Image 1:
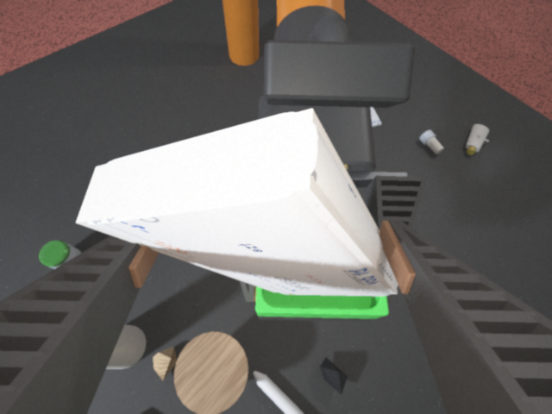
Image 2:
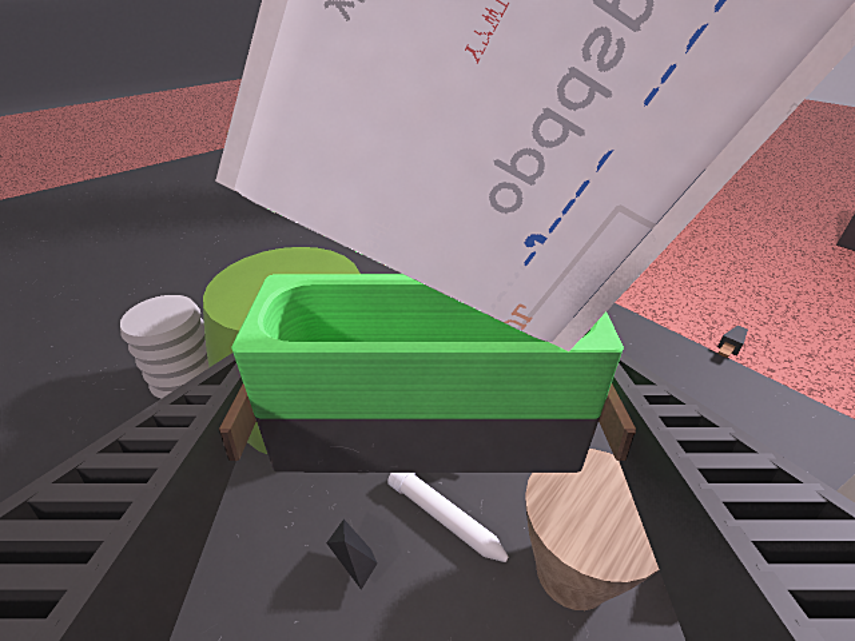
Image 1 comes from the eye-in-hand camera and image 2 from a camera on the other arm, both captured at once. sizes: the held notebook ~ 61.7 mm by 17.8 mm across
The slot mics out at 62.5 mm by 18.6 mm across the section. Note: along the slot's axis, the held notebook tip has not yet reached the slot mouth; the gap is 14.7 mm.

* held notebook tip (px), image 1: [331, 276]
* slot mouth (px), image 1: [321, 289]
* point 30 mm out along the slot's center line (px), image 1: [331, 276]
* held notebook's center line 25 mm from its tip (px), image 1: [313, 265]
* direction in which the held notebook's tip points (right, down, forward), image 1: [0.45, 0.38, 0.81]
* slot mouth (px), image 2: [427, 308]
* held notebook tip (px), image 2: [410, 249]
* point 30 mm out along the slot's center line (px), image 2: [427, 151]
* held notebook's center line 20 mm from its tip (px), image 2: [471, 141]
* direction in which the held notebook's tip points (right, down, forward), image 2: [-0.46, 0.70, 0.54]
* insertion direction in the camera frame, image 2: [0.00, 0.79, 0.62]
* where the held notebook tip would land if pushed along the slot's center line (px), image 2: [412, 318]
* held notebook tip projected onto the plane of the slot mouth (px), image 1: [326, 283]

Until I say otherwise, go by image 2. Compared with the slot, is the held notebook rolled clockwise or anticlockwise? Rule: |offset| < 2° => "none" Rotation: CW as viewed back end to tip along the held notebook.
clockwise

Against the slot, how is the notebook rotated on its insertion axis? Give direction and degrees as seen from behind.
Clockwise 4.0°

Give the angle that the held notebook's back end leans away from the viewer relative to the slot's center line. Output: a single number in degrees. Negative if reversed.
0.1

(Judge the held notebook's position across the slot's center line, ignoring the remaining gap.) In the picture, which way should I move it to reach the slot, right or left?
right

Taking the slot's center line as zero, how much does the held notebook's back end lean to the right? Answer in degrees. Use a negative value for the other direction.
27.6

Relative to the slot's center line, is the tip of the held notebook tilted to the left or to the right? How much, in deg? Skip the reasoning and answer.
27.6° left

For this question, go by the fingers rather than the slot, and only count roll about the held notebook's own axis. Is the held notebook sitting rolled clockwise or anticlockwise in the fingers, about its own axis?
clockwise

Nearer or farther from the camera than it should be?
nearer

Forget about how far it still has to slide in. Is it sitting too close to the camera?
Yes
